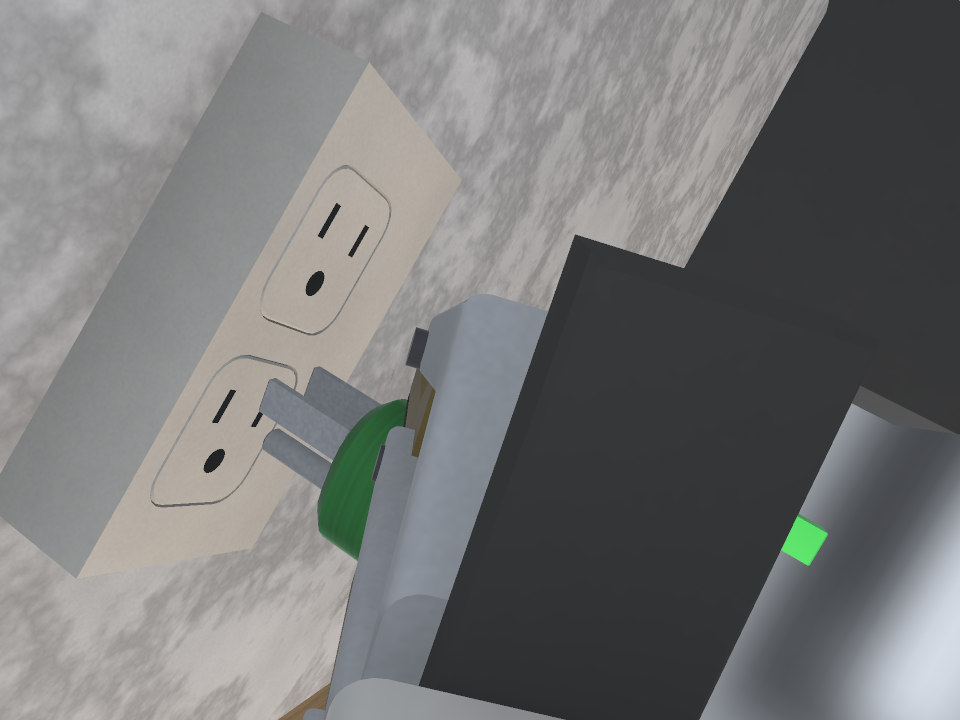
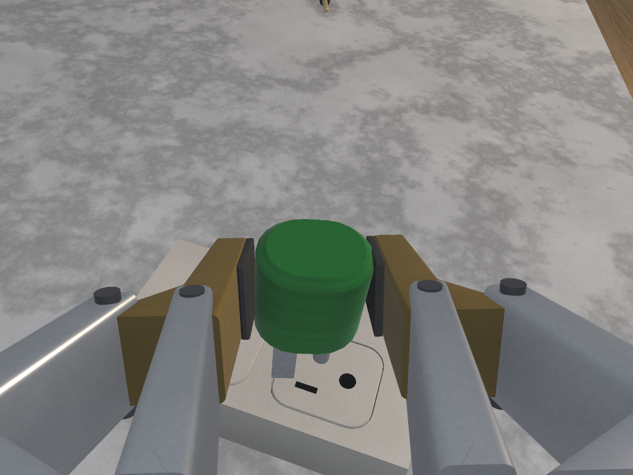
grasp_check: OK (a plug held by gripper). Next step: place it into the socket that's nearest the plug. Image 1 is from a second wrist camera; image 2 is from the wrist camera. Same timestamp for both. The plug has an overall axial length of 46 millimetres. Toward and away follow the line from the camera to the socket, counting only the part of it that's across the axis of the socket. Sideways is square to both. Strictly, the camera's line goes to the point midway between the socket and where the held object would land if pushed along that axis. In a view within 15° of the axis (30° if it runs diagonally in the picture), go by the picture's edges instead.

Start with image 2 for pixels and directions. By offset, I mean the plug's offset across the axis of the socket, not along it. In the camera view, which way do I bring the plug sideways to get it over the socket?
To the right
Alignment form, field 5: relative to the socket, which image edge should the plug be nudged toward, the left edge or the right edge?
Right edge
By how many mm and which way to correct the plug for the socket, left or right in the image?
9 mm right
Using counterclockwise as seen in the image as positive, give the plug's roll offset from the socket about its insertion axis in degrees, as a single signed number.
19
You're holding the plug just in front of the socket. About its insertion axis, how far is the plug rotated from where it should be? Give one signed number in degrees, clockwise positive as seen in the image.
-19°
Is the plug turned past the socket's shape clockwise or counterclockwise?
counterclockwise
